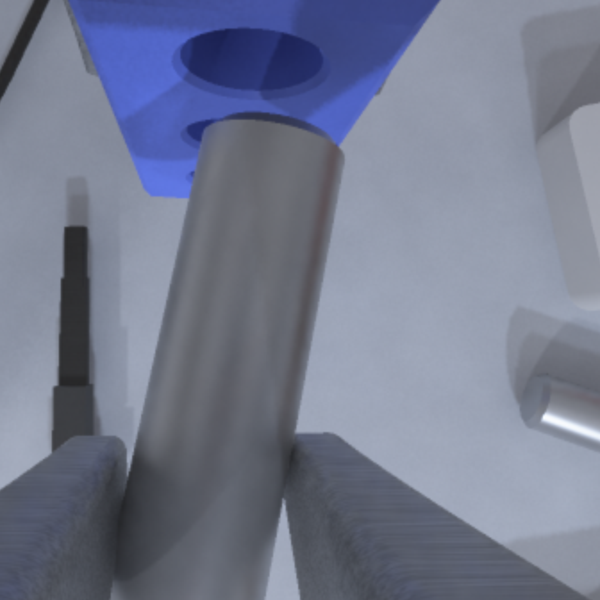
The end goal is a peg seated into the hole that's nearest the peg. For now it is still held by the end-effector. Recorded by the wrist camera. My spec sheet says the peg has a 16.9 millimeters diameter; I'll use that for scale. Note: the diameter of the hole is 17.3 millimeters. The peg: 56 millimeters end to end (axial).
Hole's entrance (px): (250, 68)
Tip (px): (275, 135)
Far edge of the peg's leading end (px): (273, 153)
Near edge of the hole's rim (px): (250, 32)
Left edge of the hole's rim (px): (180, 65)
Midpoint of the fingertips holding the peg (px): (204, 464)
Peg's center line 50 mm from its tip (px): (187, 578)
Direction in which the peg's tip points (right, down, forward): [0.20, -0.97, 0.14]
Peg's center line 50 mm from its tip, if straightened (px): (250, 588)
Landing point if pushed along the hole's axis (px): (279, 68)
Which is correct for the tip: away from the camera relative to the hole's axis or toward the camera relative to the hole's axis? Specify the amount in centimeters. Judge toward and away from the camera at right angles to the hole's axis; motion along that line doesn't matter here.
Toward, 0.03 cm
